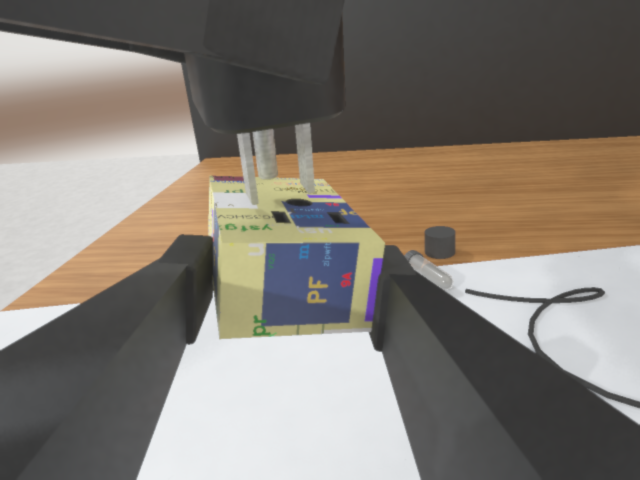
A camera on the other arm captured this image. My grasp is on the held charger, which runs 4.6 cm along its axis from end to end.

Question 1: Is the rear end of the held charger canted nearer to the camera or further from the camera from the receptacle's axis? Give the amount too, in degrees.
Nearer, 8.8°
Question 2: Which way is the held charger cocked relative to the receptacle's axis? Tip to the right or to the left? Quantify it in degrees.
Right, 9.2°
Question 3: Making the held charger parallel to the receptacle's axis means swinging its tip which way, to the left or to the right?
Left
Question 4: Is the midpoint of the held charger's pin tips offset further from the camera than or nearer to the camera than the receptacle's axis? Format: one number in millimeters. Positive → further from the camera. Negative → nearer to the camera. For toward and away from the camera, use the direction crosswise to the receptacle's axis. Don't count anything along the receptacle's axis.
+4
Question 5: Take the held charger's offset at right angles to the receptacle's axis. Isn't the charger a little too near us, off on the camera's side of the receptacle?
No
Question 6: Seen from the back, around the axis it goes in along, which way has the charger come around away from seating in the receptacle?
Counterclockwise
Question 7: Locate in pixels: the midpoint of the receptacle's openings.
x=304, y=210
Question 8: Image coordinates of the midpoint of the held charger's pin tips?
x=274, y=186
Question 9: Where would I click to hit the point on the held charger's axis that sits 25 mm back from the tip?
x=261, y=74
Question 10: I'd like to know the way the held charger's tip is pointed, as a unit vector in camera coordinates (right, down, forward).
[0.06, 0.87, 0.49]
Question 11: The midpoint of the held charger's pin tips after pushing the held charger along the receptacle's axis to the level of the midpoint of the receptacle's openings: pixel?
x=273, y=202
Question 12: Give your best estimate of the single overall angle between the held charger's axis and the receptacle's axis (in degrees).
12.7°
